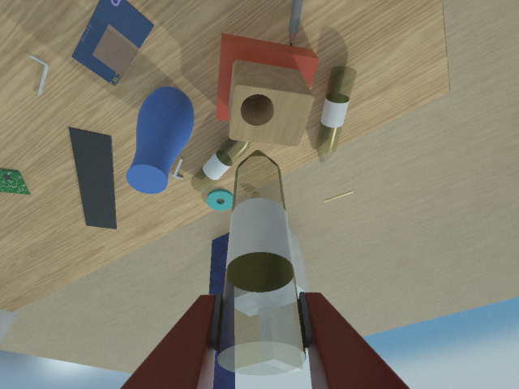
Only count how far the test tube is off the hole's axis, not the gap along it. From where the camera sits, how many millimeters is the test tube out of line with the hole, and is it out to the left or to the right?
4.5 mm, to the left

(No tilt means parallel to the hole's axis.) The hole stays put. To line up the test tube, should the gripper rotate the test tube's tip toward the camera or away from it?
Rotate the tip 6° toward the camera.

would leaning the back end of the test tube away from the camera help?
yes

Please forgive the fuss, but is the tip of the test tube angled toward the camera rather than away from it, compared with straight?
No

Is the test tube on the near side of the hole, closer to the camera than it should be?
Yes

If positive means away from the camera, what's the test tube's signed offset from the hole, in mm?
-6.0 mm

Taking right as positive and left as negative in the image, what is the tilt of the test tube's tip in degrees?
3°

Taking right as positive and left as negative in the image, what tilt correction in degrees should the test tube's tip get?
-3°
